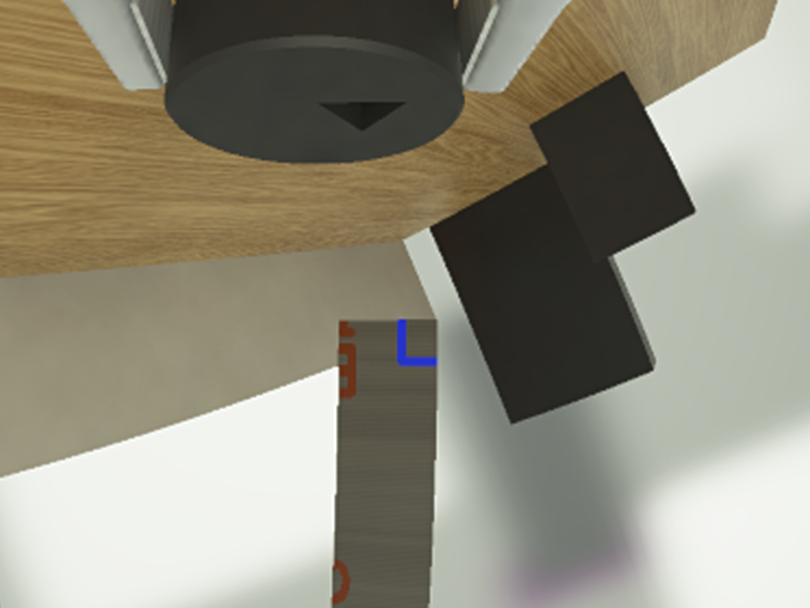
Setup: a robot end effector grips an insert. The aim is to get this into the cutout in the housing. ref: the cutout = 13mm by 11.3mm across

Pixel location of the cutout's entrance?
(362, 112)
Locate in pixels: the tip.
(393, 322)
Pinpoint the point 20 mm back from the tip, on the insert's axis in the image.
(390, 481)
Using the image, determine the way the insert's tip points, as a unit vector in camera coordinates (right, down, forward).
[0.02, -0.97, 0.24]
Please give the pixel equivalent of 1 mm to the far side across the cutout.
2.7
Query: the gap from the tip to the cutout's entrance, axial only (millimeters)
31.4
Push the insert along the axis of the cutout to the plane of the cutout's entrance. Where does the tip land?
(386, 89)
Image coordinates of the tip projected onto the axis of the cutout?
(365, 326)
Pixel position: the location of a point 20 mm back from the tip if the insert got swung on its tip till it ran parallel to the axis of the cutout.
(392, 481)
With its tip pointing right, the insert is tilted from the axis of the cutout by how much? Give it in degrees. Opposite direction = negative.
+1
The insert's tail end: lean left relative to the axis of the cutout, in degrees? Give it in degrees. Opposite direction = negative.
+1
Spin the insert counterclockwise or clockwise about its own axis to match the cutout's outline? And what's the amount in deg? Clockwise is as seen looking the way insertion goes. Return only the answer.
15 degrees clockwise
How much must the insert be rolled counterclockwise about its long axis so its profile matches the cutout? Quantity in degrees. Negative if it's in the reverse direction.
-15
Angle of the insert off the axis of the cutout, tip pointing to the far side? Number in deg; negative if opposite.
0
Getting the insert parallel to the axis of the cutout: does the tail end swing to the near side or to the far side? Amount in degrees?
0 degrees
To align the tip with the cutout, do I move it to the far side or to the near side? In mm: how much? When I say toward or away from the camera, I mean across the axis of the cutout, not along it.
7.7 mm to the far side
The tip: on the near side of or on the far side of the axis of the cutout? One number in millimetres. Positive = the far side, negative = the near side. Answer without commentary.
-7.7
